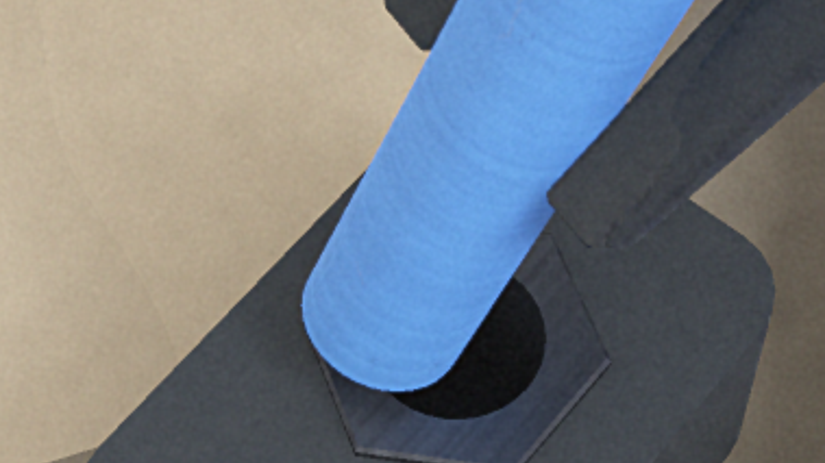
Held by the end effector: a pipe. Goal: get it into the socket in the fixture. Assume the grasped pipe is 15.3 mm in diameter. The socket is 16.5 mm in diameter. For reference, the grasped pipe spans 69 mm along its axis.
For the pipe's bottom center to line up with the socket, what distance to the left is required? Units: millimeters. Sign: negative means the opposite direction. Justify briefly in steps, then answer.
Bottom at (383,318), socket at (456,337)
Gap along the axis ≈ 2.8 mm
Pushed straight in, it lands at (383,331)
Its miss has a component of 72.4 px to the left
Scale that way ≈ 10.89 px/mm
Offset = 72.4 / 10.89 = 6.6 mm
So: -6.6
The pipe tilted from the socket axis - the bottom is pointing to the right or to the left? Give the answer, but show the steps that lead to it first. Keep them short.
Bottom at (383,318)
30 mm back along its center line: (497,126)
If it were straight, that would be at (372,148)
The difference has a component of 125.7 px to the right
At about 12.46 px/mm, that's 125.7 / 12.46 = 10.1 mm
Its upper end leans asin(10.1 / 30) = 20° that way, so its bottom points to the left
So: left
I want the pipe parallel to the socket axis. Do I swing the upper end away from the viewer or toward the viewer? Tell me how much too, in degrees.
toward, 6 degrees
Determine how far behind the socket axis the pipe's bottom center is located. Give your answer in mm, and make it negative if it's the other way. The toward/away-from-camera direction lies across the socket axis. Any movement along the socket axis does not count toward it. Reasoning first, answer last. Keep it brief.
Bottom at (383,318), socket at (456,337)
Gap along the axis ≈ 2.8 mm
Pushed straight in, it lands at (383,331)
Its miss has a component of 8.1 px away from the viewer
Scale that way ≈ 9.74 px/mm
Offset = 8.1 / 9.74 = 0.8 mm
So: 0.8
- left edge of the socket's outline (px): (366,340)
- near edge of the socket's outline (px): (459,419)
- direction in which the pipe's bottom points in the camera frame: [-0.36, 0.55, 0.75]
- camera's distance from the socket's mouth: 21.2 cm
